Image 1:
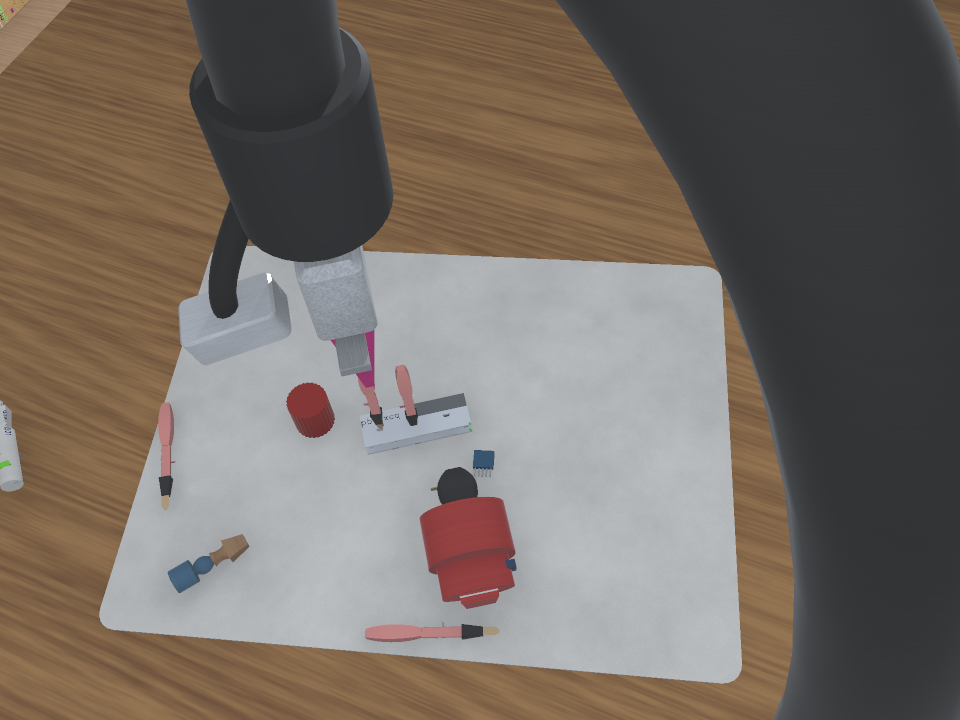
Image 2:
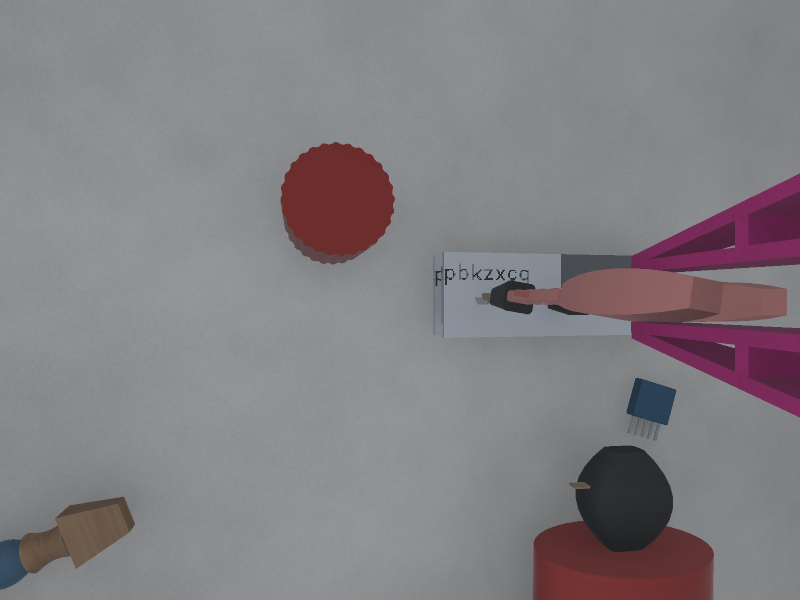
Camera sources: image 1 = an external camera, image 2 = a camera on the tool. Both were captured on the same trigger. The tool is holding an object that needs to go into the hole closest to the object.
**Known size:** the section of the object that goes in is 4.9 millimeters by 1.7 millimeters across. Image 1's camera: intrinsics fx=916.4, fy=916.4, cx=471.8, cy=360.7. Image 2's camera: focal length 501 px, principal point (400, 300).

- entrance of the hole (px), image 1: (380, 429)
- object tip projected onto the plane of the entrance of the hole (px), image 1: (380, 428)

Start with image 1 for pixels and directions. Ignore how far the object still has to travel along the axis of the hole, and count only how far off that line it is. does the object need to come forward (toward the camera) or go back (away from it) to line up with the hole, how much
forward, 0.9 mm

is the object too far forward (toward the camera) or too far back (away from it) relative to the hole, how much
too far back, 0.9 mm
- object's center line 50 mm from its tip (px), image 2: (579, 296)
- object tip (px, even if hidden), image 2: (485, 297)
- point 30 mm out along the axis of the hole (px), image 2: (529, 301)
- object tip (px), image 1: (380, 428)

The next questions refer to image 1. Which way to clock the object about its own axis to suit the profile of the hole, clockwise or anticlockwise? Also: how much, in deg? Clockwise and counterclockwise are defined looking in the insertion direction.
anticlockwise, 9°

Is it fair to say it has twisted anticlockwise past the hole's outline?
No
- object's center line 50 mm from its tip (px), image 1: (369, 391)
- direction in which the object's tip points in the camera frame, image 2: [-0.20, 0.00, 0.98]
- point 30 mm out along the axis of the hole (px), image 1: (373, 408)
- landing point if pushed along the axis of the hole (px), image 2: (485, 297)
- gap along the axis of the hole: 0.2 mm
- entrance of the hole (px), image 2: (483, 301)

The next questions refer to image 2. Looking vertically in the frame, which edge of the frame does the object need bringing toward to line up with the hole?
The bottom edge

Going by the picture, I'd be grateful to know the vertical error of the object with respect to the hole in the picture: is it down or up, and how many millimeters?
Up, 1.0 mm
